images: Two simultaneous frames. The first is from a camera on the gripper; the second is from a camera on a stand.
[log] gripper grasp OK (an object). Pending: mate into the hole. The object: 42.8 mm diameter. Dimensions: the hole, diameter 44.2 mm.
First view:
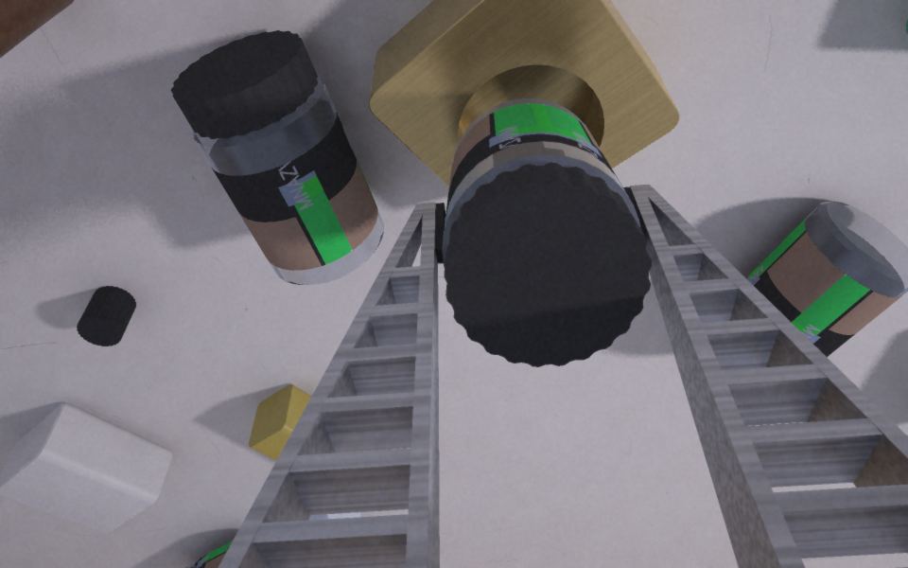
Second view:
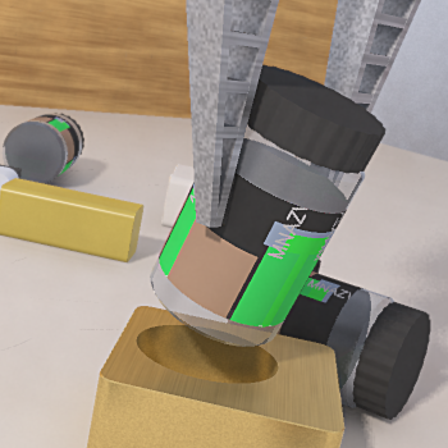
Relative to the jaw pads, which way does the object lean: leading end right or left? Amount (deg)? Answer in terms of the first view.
1° right
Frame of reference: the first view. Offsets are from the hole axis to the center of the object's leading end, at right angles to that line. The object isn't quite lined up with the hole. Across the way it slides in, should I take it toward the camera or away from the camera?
toward
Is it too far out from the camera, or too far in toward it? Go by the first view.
Too far out from the camera, 3.8 mm.
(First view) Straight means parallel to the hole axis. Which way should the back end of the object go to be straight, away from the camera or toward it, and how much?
Away from the camera, 17 degrees.
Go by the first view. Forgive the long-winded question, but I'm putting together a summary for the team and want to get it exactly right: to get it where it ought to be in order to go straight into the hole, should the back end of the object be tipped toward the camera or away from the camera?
Away
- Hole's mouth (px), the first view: (530, 134)
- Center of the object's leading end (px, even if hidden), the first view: (524, 171)
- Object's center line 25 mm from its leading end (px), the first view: (530, 199)
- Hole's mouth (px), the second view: (207, 352)
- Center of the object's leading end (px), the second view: (211, 306)
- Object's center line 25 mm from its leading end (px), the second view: (246, 239)
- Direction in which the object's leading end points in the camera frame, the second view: [-0.38, 0.83, 0.40]
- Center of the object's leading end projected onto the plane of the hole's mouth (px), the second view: (203, 345)
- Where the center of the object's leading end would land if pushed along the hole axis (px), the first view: (521, 147)
